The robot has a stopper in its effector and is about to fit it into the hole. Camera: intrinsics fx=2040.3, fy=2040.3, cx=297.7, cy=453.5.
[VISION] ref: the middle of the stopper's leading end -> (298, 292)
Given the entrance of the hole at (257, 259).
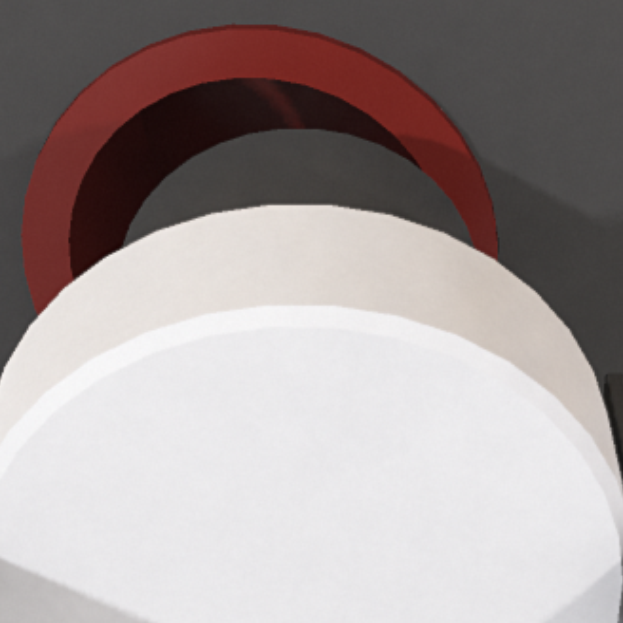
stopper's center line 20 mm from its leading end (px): (298, 423)
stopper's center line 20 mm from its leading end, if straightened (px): (276, 404)
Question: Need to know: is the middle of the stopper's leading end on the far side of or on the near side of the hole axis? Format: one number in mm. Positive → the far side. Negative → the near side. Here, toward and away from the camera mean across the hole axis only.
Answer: -2
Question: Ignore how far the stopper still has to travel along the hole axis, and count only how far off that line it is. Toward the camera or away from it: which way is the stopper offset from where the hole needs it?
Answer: Toward
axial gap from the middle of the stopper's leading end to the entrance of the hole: 8 mm
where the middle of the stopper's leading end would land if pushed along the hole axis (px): (305, 253)
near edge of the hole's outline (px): (294, 82)
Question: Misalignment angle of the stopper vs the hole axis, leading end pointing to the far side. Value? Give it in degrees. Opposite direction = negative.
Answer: -3.8
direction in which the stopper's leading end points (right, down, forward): [0.00, -0.58, 0.81]
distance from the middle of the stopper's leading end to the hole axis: 4 mm
